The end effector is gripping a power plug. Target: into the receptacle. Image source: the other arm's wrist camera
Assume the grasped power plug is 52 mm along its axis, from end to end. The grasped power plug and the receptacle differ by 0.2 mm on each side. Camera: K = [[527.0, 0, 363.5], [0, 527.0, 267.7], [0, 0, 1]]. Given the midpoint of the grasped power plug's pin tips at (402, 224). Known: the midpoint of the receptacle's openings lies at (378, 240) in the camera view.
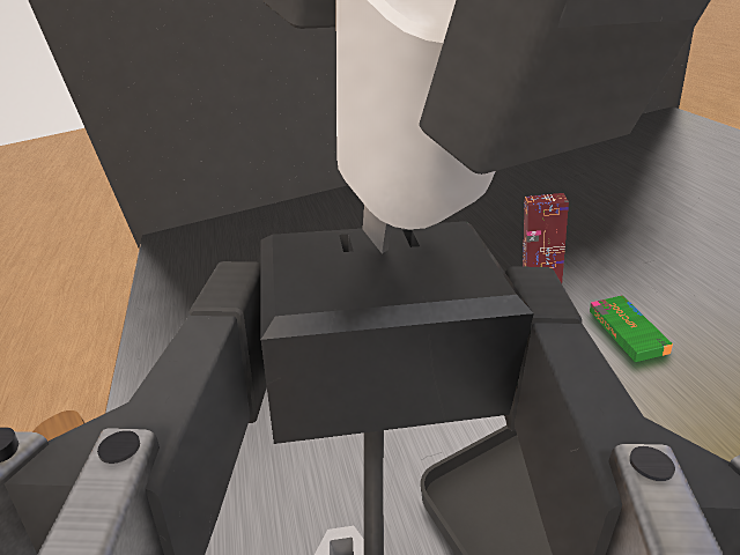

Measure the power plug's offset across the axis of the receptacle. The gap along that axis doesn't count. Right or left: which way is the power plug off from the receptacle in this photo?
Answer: It's off to the right.

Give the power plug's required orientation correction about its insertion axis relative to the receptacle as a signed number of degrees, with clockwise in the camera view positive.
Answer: 26°

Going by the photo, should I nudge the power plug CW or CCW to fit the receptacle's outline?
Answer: Nudge it 26° CW.

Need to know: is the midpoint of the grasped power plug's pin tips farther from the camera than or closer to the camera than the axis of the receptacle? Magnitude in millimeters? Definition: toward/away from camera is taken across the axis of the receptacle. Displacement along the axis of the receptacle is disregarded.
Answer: 1 mm farther

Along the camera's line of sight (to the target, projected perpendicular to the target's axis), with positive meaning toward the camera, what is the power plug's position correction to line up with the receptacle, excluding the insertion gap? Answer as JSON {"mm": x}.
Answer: {"mm": 1}

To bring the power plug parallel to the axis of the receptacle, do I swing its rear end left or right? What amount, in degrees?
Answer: 4 degrees left

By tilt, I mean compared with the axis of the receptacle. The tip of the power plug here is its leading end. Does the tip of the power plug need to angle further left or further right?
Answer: Further right

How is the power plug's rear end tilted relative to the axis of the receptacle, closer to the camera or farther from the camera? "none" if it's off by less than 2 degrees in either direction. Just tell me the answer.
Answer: Closer

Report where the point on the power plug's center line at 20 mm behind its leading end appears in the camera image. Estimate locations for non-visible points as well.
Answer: (415, 156)

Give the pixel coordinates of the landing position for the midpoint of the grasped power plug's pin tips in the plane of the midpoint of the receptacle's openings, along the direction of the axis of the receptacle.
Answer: (401, 238)
